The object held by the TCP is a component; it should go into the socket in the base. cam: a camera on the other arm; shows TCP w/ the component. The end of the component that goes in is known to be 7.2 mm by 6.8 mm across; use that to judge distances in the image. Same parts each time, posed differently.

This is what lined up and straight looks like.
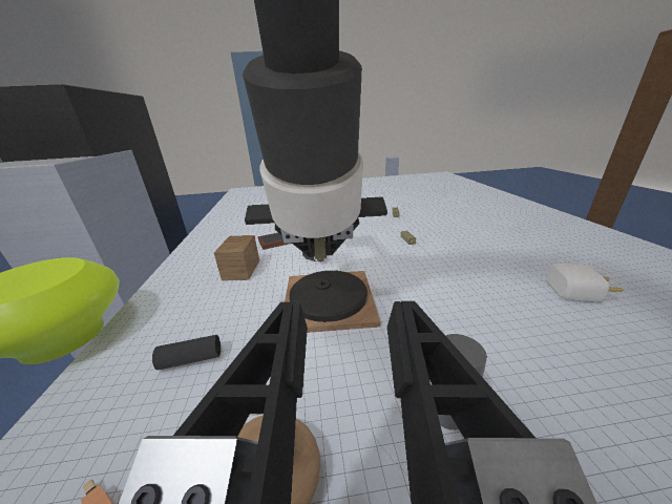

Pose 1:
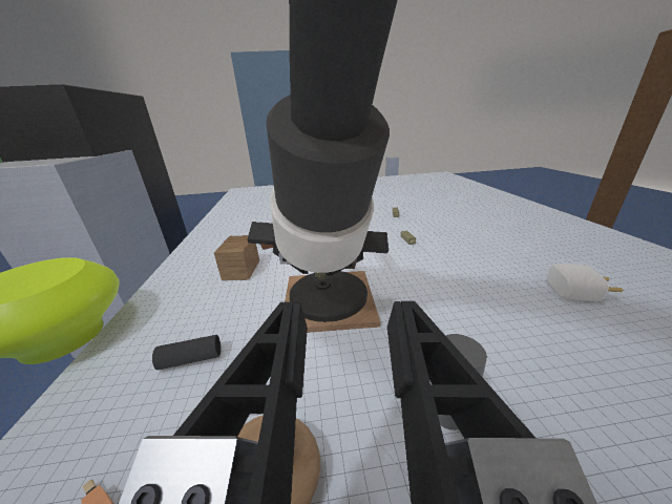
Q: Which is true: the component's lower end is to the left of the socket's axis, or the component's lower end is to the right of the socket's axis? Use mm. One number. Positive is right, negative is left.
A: -0.3
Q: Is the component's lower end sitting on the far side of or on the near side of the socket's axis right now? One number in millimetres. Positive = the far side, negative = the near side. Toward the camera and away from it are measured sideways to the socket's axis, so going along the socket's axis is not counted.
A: -4.7
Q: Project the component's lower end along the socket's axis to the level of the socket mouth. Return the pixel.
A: [322, 286]

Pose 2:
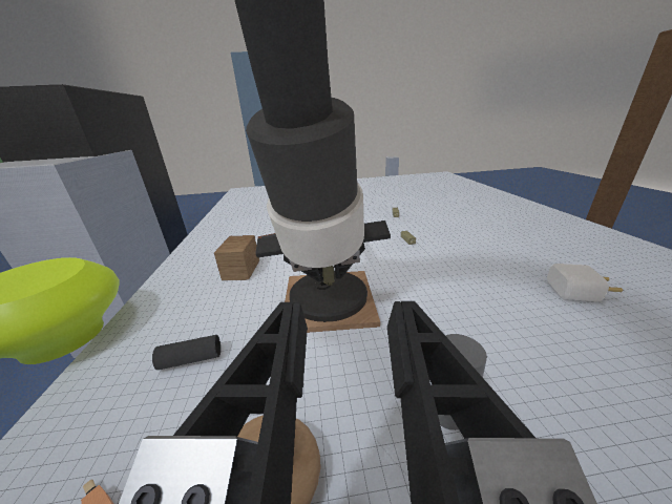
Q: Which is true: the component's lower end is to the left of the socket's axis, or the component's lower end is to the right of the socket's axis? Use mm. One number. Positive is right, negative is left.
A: +6.8
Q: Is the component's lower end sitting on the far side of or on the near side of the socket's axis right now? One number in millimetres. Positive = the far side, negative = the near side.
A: -1.9
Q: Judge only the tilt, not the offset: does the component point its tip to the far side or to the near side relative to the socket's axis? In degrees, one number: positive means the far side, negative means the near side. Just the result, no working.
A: +3
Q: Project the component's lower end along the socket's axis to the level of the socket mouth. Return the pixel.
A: [329, 284]

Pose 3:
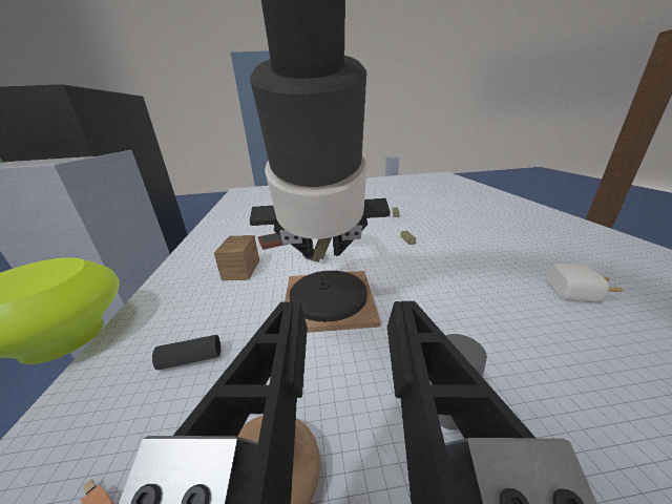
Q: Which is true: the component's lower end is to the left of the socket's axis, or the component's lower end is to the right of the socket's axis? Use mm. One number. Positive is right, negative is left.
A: -5.1
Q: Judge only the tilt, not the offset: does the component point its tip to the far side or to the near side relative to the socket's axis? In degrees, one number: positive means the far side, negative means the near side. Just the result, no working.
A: -12
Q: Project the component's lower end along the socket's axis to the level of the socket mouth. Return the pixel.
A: [318, 283]

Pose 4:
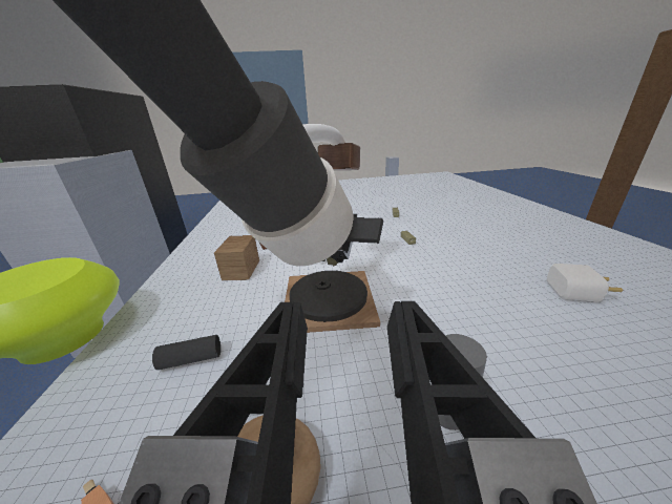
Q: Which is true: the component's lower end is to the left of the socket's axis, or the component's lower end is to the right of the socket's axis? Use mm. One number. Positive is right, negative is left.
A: +13.4
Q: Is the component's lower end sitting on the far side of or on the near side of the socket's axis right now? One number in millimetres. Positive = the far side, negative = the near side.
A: +0.8
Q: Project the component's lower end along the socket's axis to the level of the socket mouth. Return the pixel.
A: [335, 282]

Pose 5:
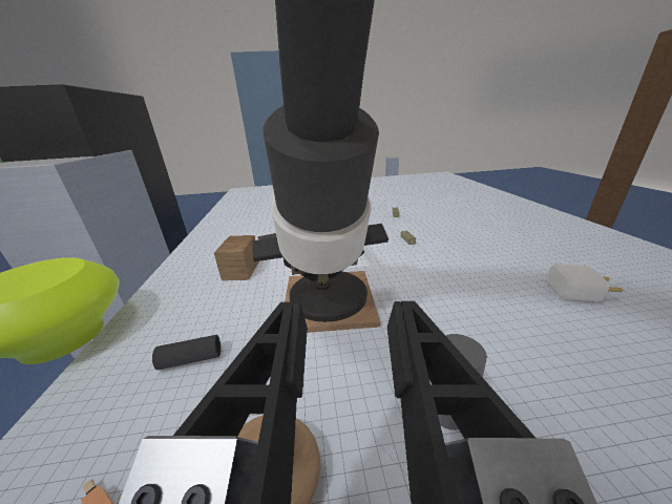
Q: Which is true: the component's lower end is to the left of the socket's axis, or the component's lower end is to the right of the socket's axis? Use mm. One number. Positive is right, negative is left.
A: +0.1
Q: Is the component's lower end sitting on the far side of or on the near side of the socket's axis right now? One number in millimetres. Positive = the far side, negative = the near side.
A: -1.3
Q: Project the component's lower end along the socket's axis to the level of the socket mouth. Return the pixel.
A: [323, 284]

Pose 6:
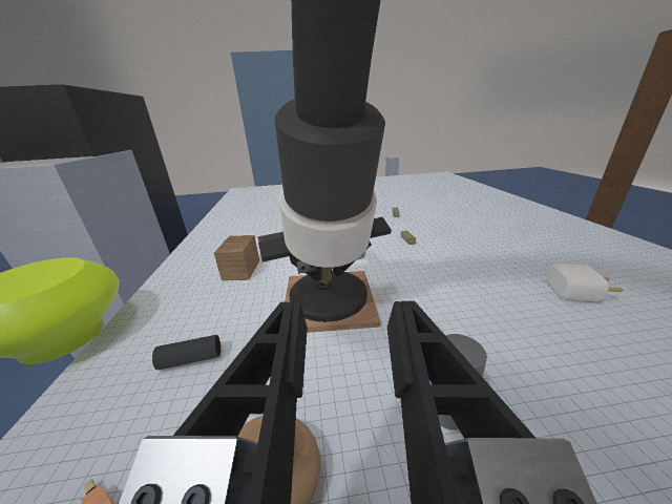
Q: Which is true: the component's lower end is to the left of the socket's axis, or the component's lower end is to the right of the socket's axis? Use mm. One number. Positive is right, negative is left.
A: +2.3
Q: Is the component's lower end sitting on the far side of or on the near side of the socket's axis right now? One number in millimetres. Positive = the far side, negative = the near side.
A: -1.9
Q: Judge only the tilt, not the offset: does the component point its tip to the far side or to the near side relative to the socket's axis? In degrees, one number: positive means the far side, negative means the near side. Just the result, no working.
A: -2
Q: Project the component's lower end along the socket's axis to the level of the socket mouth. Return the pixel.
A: [325, 284]

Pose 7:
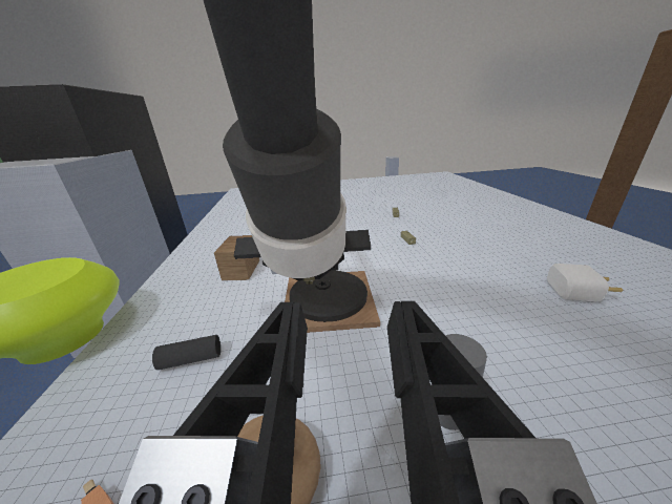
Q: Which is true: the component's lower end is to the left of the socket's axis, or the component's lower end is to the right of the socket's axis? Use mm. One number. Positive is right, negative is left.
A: -13.5
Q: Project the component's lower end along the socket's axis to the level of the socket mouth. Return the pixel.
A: [310, 284]
